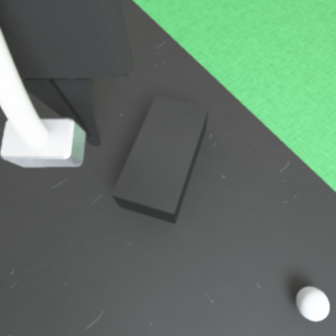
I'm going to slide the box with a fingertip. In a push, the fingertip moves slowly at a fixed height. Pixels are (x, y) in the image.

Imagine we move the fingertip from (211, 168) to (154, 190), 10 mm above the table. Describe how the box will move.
It slides, and turns clockwise by about 30° (seen from above).
